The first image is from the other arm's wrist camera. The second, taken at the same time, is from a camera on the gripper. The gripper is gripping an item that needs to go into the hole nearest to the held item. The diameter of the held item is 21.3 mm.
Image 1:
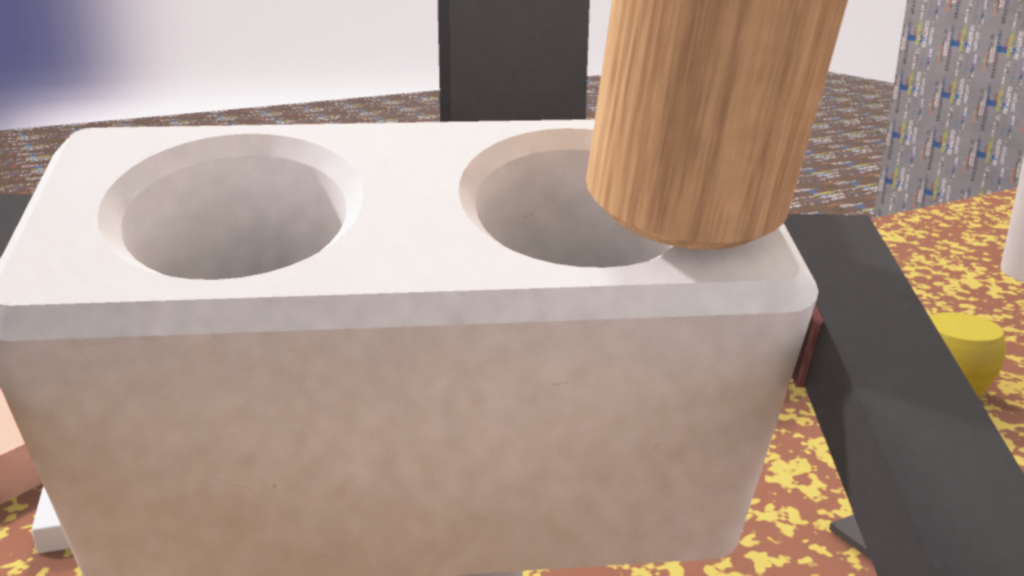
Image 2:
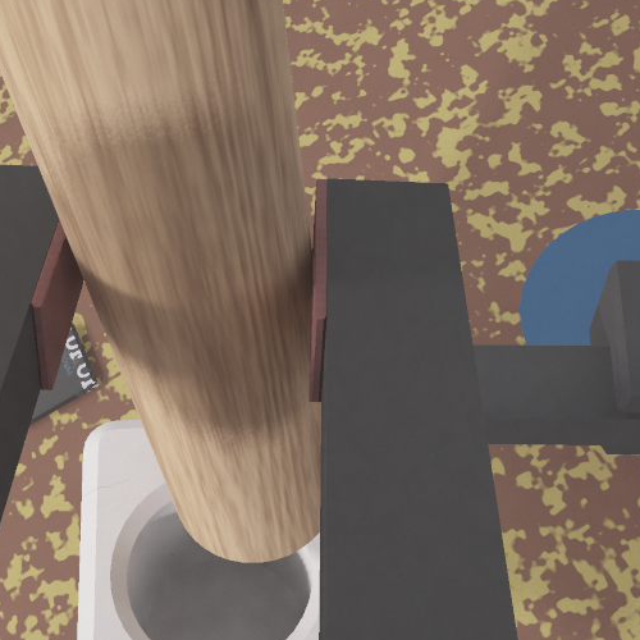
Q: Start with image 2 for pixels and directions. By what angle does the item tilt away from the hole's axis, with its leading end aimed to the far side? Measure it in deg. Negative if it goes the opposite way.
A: -3
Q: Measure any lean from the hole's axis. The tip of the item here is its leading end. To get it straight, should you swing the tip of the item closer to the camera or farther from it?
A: farther
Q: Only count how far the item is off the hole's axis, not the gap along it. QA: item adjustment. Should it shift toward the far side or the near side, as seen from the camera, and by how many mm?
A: Near side, 10 mm
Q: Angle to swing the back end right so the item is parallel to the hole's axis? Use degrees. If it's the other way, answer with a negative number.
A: +6
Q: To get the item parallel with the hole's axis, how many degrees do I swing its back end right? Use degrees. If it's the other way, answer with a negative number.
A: +6
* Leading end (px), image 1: [683, 207]
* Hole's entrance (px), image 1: [582, 191]
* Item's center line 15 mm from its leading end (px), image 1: [711, 73]
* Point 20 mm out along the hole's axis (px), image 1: [600, 19]
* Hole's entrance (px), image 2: [219, 569]
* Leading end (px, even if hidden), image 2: [257, 490]
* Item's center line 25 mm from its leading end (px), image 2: [234, 398]
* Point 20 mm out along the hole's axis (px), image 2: [213, 514]
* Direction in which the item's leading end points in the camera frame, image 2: [0.09, 0.55, 0.83]
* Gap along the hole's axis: 1 mm
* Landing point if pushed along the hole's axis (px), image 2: [257, 493]
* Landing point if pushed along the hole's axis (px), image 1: [681, 216]
